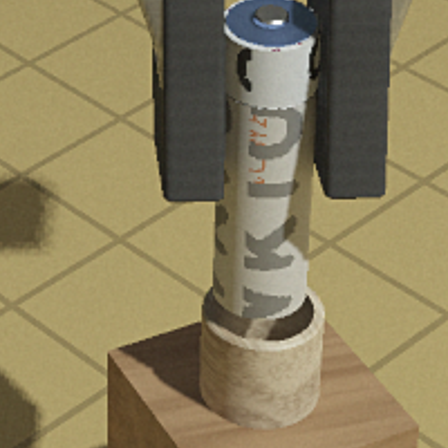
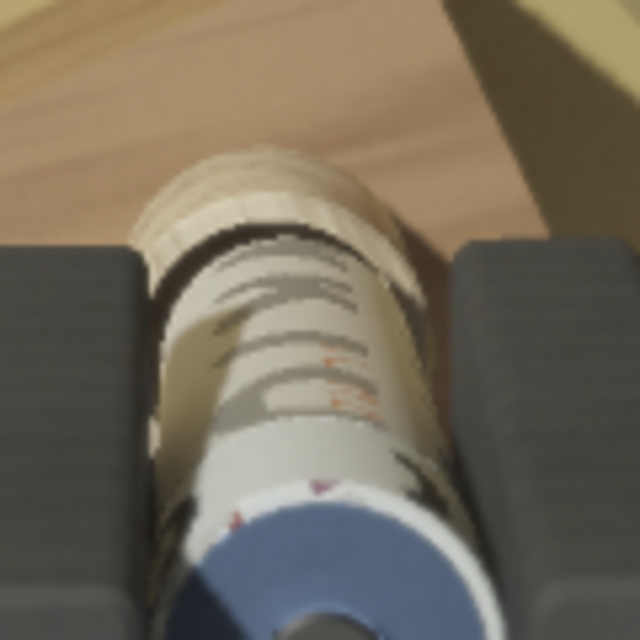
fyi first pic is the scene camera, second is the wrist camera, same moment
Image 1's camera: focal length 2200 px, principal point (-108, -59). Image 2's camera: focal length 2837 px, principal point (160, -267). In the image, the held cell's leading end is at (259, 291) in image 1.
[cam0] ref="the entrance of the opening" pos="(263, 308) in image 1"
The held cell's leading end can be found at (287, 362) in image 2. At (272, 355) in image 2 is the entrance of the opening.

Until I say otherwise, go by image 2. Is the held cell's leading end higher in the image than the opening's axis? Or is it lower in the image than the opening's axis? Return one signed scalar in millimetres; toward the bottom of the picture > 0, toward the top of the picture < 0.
-0.5

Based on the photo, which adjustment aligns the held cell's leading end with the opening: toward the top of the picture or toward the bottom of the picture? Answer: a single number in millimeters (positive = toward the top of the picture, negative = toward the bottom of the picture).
-0.5

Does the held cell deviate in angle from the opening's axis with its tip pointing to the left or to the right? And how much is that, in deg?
0°

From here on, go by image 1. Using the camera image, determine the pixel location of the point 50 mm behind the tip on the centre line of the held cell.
(271, 20)

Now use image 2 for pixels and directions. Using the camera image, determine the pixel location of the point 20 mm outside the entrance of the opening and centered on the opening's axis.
(281, 447)

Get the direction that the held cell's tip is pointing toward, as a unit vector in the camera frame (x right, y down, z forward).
[0.02, -0.02, 1.00]

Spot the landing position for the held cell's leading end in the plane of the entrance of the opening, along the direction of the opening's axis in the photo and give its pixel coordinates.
(285, 346)

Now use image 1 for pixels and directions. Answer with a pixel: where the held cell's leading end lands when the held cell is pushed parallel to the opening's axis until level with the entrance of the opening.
(258, 310)

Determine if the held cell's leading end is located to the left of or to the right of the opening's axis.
Left
